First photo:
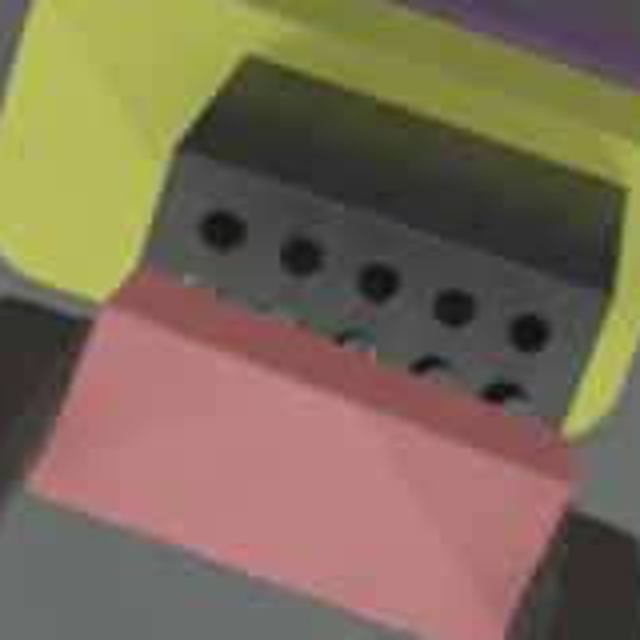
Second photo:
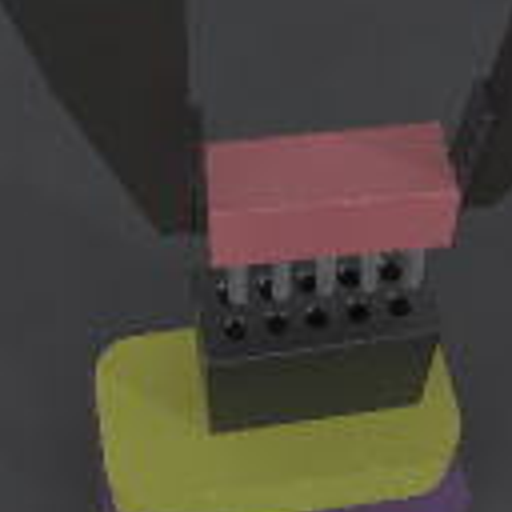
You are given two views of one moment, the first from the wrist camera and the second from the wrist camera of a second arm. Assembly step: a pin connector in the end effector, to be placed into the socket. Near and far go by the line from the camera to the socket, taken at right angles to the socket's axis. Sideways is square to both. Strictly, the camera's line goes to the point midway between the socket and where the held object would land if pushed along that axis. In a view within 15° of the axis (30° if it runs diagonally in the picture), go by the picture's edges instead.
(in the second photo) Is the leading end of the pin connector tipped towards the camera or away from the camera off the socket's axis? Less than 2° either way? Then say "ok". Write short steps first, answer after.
Leading end at [321, 273]
20 mm back along its center line: [325, 198]
If it were straight, that would be at [328, 212]
The difference has a component of 14.7 px away from the camera
At about 4.8 px/mm, that's 14.7 / 4.8 = 3.1 mm
Its rear end leans asin(3.1 / 20) = 9° that way, so its leading end points towards the camera
So: towards

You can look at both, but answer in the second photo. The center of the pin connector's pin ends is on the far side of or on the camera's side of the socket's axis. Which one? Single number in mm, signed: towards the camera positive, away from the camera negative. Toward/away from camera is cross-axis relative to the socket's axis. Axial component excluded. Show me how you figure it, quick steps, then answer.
The second photo: leading end at [321, 273], socket at [313, 299]
The first photo: leading end at [342, 389], socket at [364, 319]
Let g be the gap along the axis, d the offset away from the second photo's camera, and s the offset to the right in the second photo
s ≈ 1.0 mm
In the second photo it looks 4.9 mm out along the axis: 0.51 g + 0.86 d = 4.9
In the first photo it looks 7.0 mm out along the axis: 0.43 g - 0.87 d + 0.22 s = 7.0
Solving: g = 12.4 mm, d = -1.7 mm
So: +1.7

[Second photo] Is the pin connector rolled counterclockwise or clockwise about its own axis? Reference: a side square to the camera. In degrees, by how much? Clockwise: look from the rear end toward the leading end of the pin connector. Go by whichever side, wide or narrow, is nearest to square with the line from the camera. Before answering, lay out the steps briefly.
Across its leading end, its midline runs from [227, 282] to [415, 265]
Square to the camera, that would run from [227, 270] to [417, 277]
So it's rolled about 10° counterclockwise
So: 10° counterclockwise

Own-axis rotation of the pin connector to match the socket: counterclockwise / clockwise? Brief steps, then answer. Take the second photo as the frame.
Across its leading end, its midline runs from [227, 282] to [415, 265]
Matched to the socket, that would run from [228, 287] to [414, 260]
So it's rolled about 4° clockwise
So: counterclockwise
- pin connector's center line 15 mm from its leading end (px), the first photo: [323, 440]
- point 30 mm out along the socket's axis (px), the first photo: [308, 457]
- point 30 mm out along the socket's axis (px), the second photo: [322, 211]
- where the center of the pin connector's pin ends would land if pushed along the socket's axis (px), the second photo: [317, 307]
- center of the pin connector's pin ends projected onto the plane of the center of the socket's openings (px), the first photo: [364, 336]
